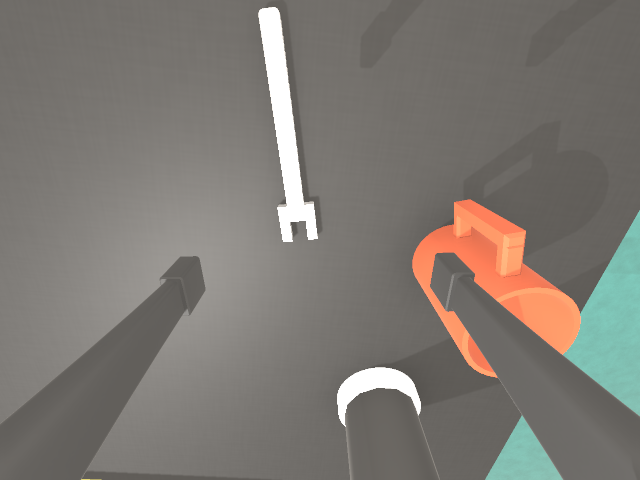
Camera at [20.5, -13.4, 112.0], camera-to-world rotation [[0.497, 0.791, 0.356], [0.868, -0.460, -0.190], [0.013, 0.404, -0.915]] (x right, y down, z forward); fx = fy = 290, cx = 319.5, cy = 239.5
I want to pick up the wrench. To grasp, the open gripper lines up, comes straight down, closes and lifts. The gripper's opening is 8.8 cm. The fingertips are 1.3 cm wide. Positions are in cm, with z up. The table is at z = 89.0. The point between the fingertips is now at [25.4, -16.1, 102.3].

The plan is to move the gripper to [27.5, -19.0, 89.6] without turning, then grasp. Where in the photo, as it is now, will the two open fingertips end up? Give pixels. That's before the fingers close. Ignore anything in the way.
[245, 229] and [352, 227]

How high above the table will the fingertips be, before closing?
0.6 cm

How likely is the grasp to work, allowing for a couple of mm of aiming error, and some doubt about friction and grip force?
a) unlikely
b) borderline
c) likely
b
